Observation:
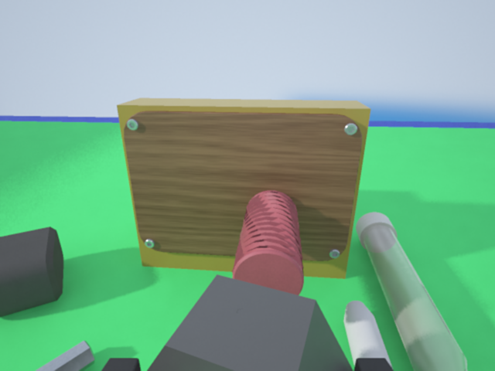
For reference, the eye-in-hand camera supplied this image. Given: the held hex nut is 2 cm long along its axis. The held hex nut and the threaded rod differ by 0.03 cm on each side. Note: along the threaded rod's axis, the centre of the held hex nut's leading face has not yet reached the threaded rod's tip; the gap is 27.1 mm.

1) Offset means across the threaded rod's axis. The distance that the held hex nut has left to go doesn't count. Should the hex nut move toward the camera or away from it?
away
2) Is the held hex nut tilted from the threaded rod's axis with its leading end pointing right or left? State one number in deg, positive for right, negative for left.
15
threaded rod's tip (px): [267, 281]
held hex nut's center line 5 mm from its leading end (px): [255, 368]
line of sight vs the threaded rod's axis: 40 degrees
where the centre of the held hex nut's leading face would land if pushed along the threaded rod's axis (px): [266, 276]
